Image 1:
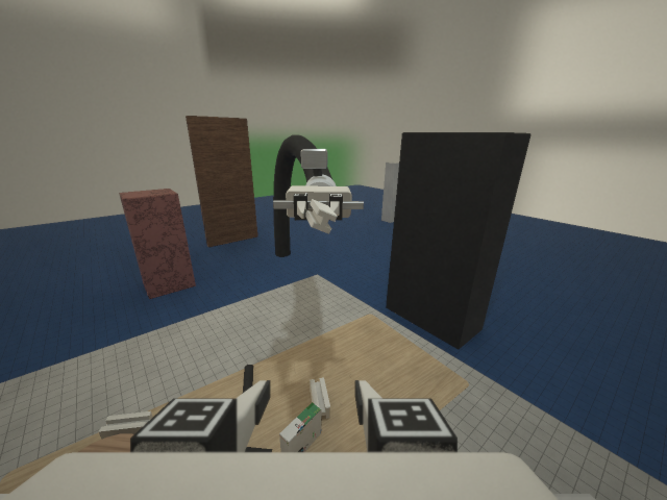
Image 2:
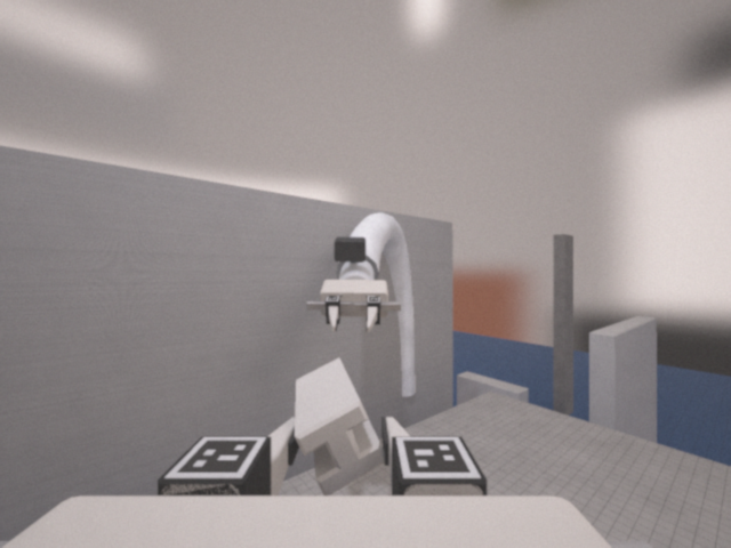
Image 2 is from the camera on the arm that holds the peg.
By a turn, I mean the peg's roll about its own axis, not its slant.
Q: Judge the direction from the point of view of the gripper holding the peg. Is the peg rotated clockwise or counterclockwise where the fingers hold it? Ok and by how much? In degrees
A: Counterclockwise, 25°

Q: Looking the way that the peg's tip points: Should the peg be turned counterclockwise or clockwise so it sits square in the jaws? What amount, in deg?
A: Clockwise, 25°

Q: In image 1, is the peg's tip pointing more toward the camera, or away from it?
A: Toward

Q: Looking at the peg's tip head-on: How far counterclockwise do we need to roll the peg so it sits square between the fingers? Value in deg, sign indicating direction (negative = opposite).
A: +25
